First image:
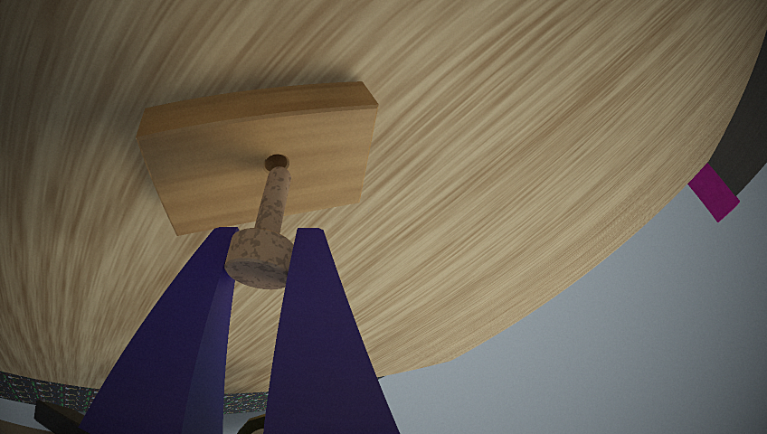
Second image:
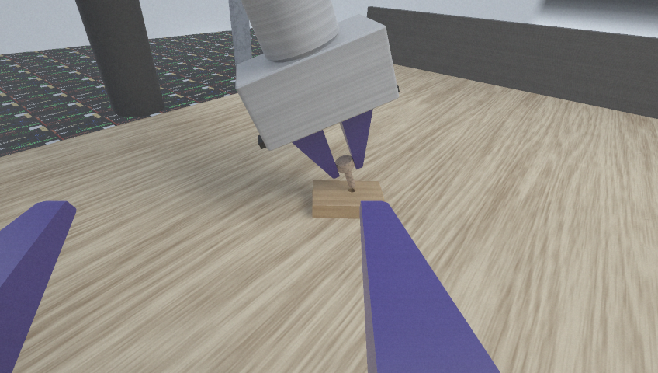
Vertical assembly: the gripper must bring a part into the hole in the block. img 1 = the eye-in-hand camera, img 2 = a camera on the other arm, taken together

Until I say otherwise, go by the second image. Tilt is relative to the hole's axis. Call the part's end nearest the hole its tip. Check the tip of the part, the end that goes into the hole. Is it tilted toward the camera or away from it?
Away from it
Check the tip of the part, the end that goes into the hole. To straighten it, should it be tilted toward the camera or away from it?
Toward the camera
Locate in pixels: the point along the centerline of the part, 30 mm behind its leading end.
[344, 162]
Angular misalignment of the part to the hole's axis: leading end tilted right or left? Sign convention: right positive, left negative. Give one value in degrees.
20
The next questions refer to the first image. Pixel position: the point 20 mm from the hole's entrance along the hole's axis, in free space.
[289, 217]
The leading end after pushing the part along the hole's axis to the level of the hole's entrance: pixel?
[280, 163]
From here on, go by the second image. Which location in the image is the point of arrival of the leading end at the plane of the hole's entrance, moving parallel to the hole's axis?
[352, 189]
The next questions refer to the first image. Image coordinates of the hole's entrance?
[276, 164]
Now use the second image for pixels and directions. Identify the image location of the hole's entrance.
[351, 189]
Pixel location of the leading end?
[353, 187]
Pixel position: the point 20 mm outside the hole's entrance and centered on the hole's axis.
[353, 171]
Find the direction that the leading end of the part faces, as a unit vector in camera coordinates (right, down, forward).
[0.31, 0.73, 0.61]
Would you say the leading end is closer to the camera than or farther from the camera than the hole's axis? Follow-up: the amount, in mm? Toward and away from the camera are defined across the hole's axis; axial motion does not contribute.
farther, 0.4 mm
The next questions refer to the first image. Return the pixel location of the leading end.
[281, 169]
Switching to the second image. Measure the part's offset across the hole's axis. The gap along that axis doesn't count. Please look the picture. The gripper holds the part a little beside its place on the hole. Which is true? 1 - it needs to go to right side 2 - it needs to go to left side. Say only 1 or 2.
2
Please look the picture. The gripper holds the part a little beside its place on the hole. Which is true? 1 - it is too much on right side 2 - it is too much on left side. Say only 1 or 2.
1
